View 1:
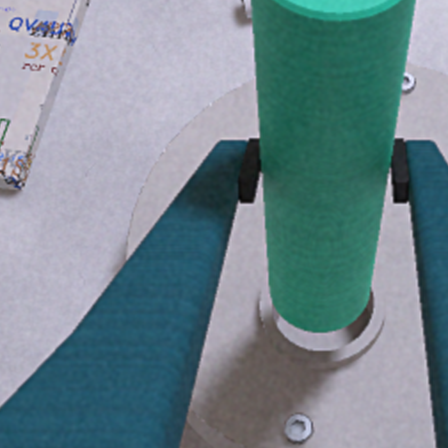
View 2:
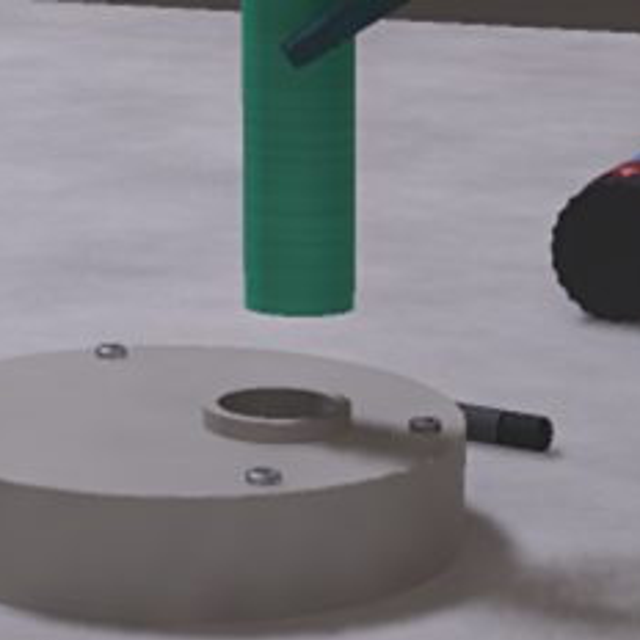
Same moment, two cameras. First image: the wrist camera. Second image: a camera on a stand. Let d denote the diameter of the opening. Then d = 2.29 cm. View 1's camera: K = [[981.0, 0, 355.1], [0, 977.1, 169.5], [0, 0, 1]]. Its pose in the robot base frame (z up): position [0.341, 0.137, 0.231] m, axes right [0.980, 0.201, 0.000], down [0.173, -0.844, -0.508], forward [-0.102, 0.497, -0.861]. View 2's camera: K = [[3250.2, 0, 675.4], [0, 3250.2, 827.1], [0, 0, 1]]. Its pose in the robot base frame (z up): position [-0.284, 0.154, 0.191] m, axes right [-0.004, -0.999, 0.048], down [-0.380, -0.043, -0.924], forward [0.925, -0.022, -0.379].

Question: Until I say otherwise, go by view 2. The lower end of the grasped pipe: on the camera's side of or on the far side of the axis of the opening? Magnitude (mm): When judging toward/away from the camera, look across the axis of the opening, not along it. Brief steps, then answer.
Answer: View 2: bottom at (299, 306), opening at (277, 403)
View 1: bottom at (319, 285), opening at (322, 302)
Let g be the gap along the axis, d the offset away from view 2's camera, and s the offset to the right in view 2
s ≈ 4.0 mm
In view 2 it looks 18.0 mm out along the axis: 0.97 g + 0.26 d = 18.0
In view 1 it looks -0.4 mm across the axis (right is positive): 0.98 d - 0.18 s = -0.4
Solving: g = 18.5 mm, d = 0.3 mm
=> 0.3 mm to the far side

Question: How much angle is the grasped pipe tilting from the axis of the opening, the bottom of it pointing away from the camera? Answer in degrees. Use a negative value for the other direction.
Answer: -3

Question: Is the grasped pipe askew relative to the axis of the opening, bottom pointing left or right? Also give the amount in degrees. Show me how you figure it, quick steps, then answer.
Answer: Bottom at (299, 306)
50 mm back along its center line: (298, 34)
If it were straight, that would be at (300, 36)
The difference has a component of 1.7 px left
At about 5.53 px/mm, that's 1.7 / 5.53 = 0.3 mm
Its rear end leans asin(0.3 / 50) = 0° that way
=> 0°

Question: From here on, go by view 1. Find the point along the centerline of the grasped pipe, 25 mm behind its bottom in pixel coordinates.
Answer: (322, 230)

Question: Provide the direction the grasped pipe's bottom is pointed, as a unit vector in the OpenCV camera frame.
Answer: [-0.05, 0.51, 0.86]

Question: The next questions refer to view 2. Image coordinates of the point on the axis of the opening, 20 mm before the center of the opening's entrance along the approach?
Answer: (277, 299)

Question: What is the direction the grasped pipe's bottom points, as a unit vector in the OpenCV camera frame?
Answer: [-0.04, 0.94, 0.33]

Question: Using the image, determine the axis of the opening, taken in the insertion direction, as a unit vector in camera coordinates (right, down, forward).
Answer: [-0.05, 0.92, 0.38]

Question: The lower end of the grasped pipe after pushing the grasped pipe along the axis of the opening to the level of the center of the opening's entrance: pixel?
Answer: (299, 402)

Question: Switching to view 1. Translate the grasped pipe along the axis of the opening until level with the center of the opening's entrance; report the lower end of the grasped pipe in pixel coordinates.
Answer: (322, 319)
